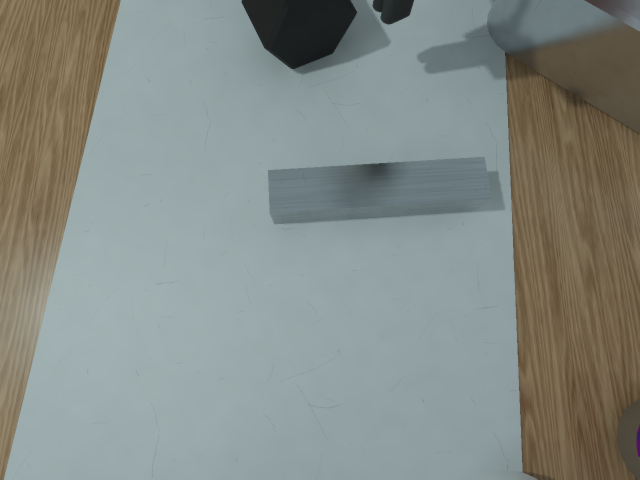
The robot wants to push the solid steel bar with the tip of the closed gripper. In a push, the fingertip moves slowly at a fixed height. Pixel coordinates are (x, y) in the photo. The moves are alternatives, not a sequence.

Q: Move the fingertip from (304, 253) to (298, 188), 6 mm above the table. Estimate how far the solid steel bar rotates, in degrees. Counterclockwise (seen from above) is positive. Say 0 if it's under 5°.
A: -22

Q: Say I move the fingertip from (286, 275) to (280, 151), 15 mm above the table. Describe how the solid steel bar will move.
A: It slides, and turns clockwise by about 35° (seen from above).

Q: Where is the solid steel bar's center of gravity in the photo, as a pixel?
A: (376, 191)
